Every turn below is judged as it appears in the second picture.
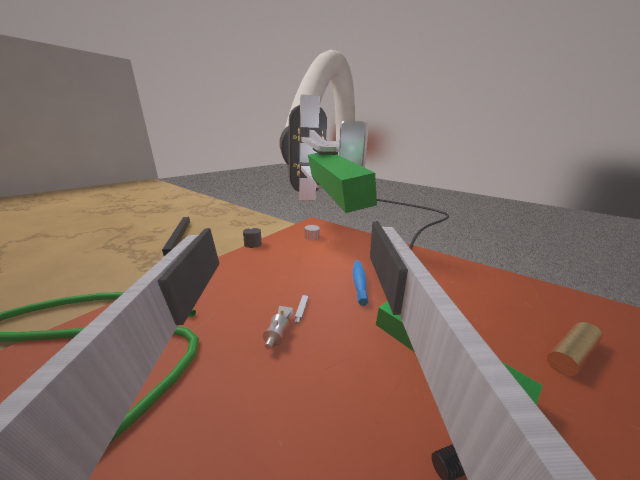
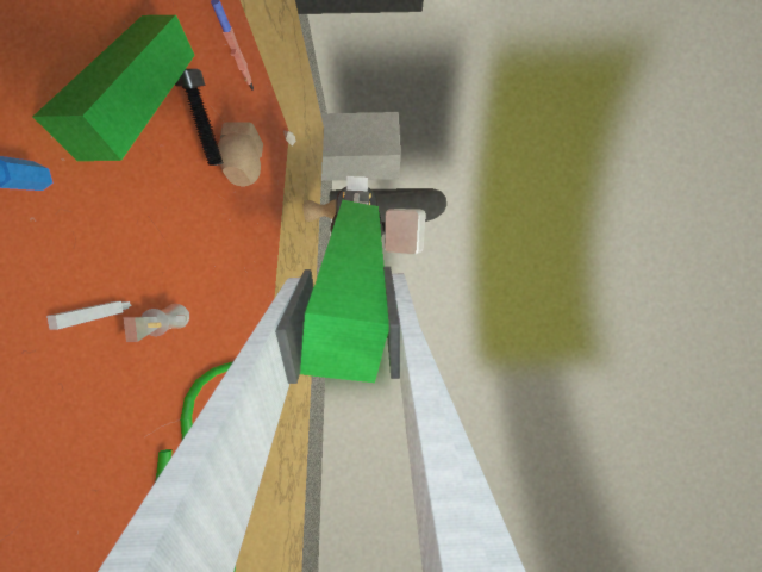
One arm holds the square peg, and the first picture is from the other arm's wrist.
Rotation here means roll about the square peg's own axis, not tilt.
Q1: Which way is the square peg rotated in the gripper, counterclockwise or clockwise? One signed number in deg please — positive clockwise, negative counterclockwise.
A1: 13
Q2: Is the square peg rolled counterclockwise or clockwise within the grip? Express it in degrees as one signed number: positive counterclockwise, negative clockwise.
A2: -13
